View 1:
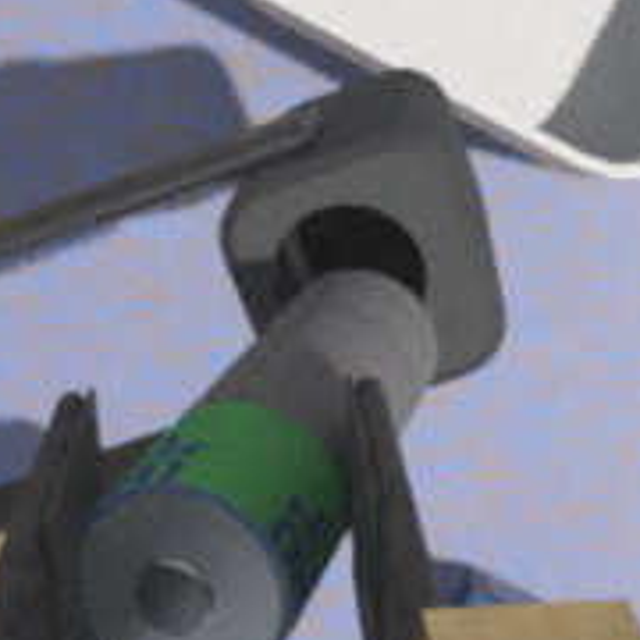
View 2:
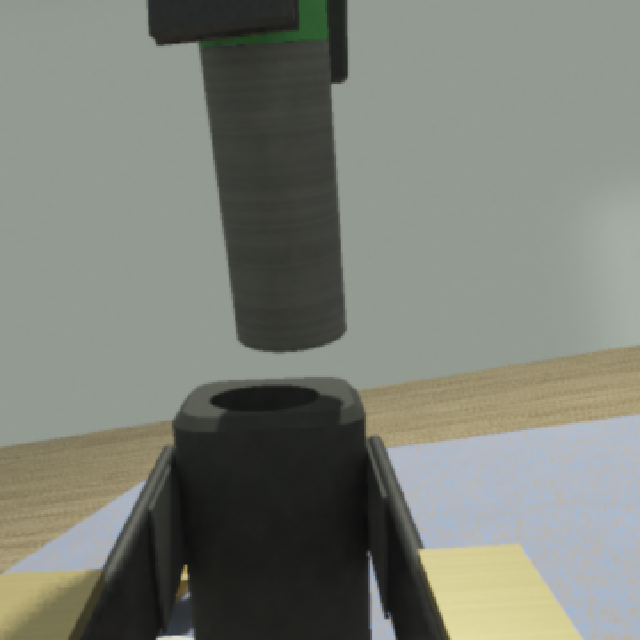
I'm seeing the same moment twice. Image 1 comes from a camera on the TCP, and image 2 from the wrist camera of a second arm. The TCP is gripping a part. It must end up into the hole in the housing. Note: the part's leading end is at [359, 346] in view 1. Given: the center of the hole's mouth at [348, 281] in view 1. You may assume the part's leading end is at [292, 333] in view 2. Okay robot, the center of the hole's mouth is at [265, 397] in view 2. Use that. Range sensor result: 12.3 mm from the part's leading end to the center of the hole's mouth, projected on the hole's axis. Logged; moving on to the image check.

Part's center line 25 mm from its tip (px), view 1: [309, 413]
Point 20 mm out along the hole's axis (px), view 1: [341, 321]
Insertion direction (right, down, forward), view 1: [0.03, -0.28, 0.96]
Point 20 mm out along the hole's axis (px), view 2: [258, 294]
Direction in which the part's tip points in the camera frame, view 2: [0.07, 0.89, 0.45]
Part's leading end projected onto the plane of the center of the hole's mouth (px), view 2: [295, 395]
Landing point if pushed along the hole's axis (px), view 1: [362, 320]

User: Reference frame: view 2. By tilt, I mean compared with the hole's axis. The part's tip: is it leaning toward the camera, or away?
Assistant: away

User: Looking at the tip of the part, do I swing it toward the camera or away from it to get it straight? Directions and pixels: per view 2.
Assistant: Toward
